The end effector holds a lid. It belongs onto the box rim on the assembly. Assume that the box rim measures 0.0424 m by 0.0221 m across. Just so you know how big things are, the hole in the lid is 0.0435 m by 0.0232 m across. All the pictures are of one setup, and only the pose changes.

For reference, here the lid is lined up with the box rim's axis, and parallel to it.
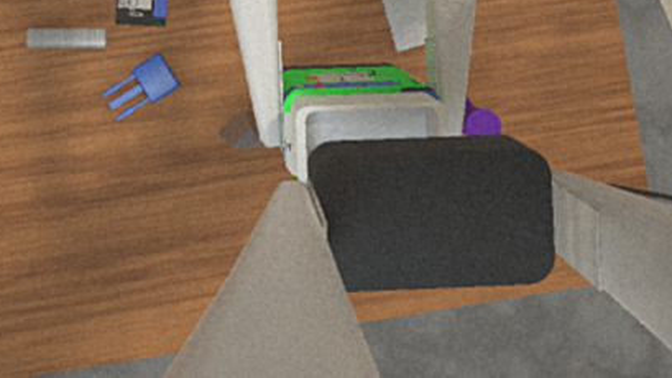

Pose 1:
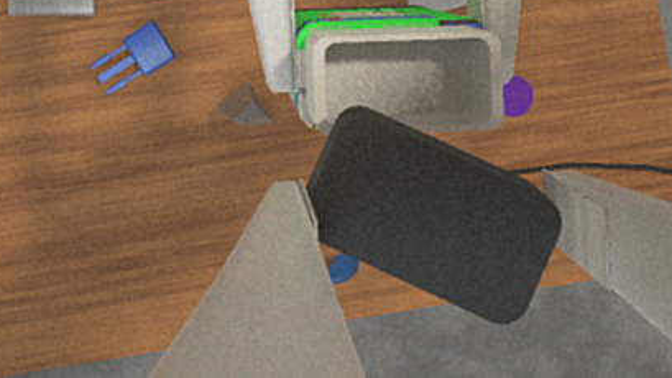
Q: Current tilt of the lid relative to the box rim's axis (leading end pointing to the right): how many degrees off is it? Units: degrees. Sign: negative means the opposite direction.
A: 5

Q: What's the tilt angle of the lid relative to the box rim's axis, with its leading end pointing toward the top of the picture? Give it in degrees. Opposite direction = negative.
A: 0

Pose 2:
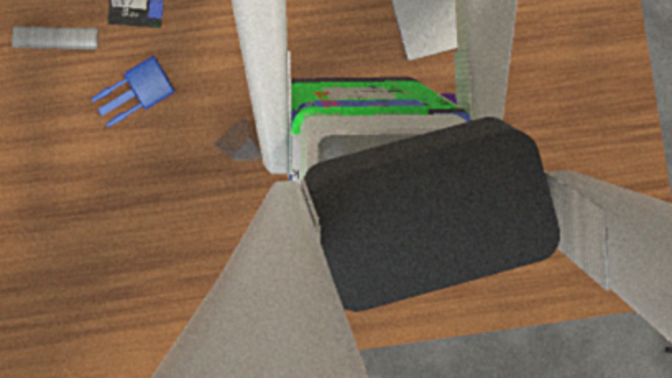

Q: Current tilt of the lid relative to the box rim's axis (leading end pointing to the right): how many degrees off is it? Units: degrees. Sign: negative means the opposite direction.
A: 0

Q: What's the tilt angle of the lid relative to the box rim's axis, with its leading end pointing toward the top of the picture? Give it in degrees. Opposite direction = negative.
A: 0

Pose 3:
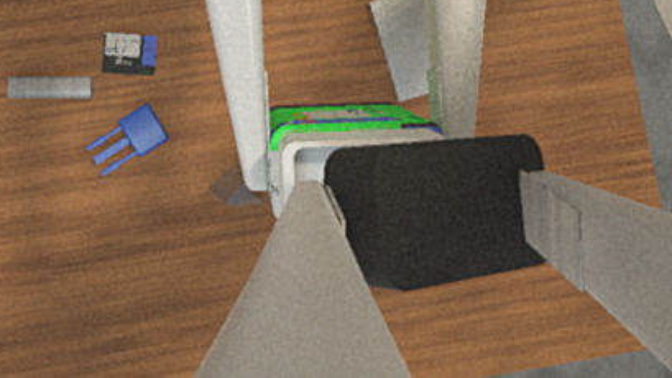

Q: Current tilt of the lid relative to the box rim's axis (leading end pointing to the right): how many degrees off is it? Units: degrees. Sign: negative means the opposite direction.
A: -31

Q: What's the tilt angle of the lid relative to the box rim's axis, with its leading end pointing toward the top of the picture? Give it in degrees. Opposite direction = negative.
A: -8

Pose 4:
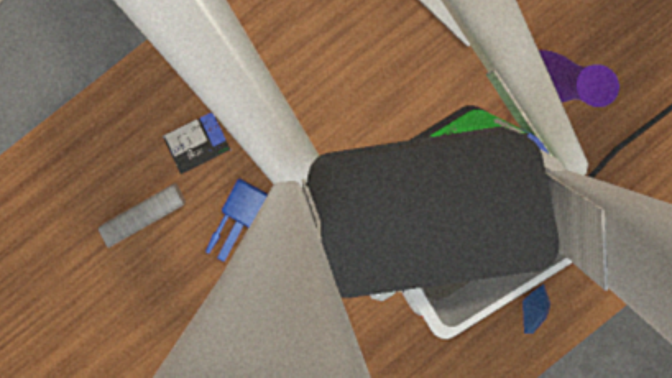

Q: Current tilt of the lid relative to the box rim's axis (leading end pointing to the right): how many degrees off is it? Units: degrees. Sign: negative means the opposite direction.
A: 3

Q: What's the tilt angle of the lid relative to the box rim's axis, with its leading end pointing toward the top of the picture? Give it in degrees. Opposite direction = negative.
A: -3

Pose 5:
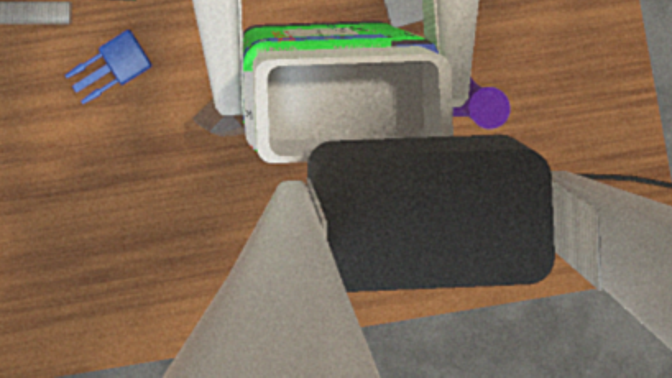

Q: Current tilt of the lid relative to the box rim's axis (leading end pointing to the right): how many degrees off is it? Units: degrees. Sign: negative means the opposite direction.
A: 0

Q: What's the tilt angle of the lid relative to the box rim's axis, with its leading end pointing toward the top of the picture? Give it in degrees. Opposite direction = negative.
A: 0

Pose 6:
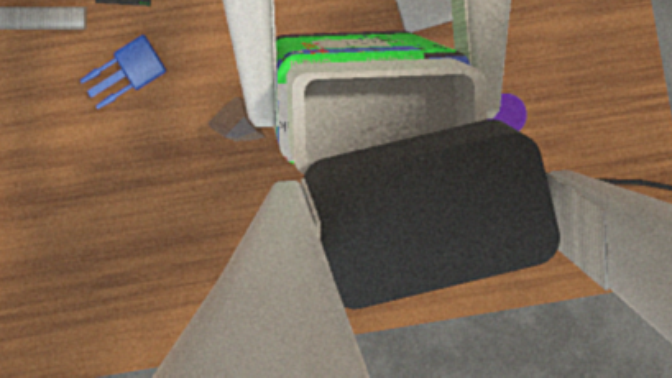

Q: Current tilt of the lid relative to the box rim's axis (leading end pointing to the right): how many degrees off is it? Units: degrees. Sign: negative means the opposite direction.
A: 0

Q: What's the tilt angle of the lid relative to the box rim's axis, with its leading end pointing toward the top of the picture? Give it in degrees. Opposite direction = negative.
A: 0

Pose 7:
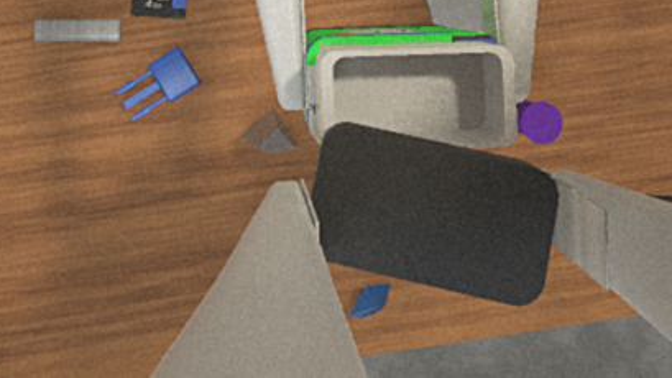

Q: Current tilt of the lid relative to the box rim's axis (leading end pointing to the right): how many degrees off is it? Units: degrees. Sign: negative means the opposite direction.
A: 4

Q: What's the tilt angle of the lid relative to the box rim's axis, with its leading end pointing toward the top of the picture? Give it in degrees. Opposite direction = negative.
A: -3
